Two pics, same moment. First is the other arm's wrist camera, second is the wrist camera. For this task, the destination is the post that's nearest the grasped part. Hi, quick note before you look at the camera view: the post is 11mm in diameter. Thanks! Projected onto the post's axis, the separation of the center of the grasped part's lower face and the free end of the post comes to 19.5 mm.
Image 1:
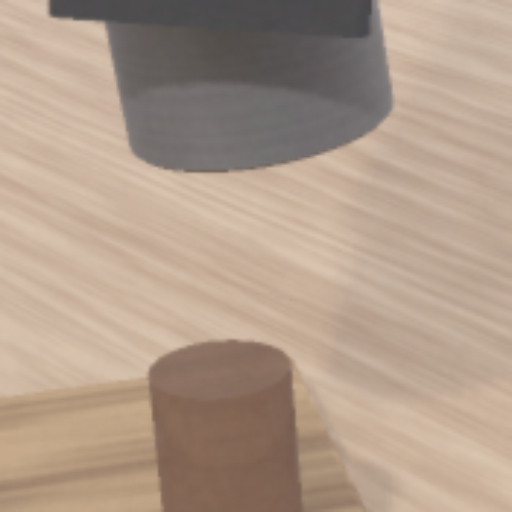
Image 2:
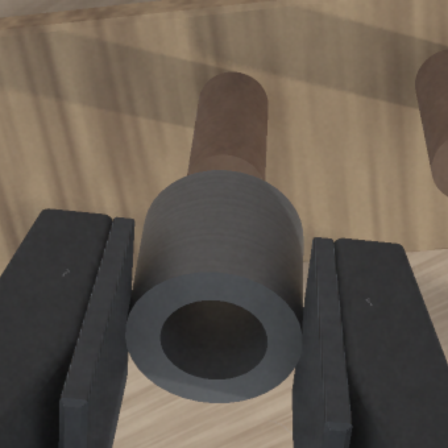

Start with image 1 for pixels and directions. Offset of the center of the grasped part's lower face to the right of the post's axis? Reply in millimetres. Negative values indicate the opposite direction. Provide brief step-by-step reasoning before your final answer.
Leading end at (261, 125), post at (219, 368)
Gap along the axis ≈ 19.5 mm
Pushed straight on, it lands at (281, 367)
Its miss has a component of 61.7 px to the right
Scale that way ≈ 13.06 px/mm
Offset = 61.7 / 13.06 = 4.7 mm
Answer: 4.7
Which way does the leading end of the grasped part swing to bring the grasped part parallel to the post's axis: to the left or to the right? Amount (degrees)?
Left, 5°
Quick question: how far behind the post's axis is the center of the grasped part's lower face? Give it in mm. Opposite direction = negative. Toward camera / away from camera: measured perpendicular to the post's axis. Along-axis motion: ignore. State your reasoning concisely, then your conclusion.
Image 1: leading end at (261, 125), post at (219, 368)
Image 2: leading end at (223, 235), post at (225, 190)
Let g be the gap along the axis, d the offset away from image 1's camera, and s the offset to the right in image 1
s ≈ 4.7 mm
In image 1 it looks 17.5 mm out along the axis: 0.92 g + 0.4 d - 0.01 s = 17.5
In image 2 it looks 0.4 mm across the axis (right is positive): -1.0 d - 0.09 s = 0.4
Solving: g = 19.4 mm, d = -0.8 mm
Answer: -0.8
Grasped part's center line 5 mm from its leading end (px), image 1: (250, 59)
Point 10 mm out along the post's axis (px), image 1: (208, 247)
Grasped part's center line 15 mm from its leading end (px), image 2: (216, 316)
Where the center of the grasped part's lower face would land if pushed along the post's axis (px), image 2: (230, 160)
